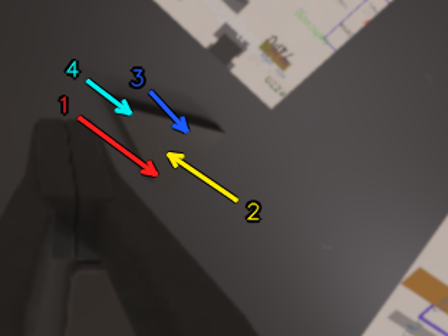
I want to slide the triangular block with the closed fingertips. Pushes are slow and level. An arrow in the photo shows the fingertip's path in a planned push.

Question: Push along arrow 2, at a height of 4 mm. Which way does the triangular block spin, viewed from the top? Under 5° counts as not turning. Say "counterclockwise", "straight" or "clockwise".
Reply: clockwise
